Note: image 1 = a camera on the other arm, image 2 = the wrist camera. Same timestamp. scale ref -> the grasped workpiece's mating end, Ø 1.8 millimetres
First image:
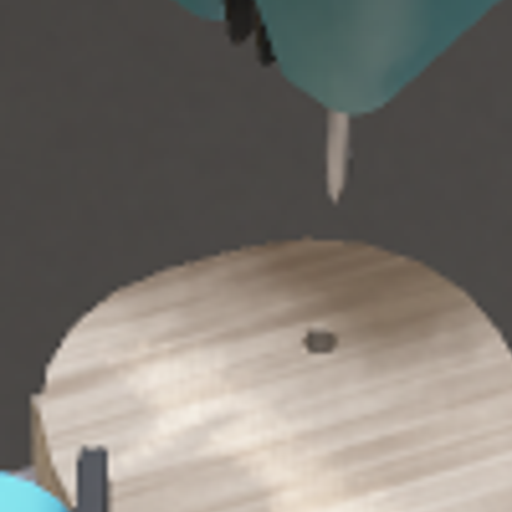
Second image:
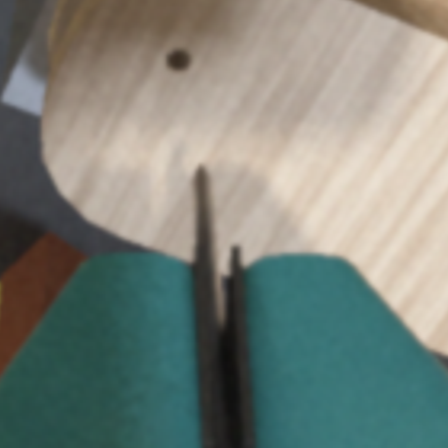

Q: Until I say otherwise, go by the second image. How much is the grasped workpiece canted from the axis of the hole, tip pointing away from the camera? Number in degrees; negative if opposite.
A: 0

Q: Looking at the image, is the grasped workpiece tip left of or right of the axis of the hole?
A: Right

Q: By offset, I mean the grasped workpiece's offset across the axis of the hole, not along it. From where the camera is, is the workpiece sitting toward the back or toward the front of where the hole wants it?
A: back

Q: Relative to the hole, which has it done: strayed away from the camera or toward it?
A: away

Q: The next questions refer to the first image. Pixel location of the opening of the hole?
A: (319, 340)

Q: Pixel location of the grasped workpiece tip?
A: (335, 200)

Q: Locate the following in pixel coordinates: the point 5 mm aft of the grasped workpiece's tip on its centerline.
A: (338, 147)

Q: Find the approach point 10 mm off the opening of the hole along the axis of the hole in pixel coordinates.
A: (325, 242)

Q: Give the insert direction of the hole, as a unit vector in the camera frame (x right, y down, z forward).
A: [-0.02, 0.63, 0.78]

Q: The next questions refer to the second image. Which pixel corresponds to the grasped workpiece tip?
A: (200, 164)

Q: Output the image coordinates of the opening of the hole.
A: (178, 60)

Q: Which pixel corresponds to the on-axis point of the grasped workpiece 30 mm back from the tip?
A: (217, 412)

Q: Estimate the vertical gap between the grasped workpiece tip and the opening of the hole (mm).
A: 15.9 mm

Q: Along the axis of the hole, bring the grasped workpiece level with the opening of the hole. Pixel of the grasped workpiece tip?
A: (193, 69)

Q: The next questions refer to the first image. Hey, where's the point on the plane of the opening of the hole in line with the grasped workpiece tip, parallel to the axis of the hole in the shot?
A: (325, 358)

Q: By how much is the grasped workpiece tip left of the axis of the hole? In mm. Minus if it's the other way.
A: -0.5

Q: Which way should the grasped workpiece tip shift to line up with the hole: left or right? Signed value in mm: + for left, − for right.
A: 0.5
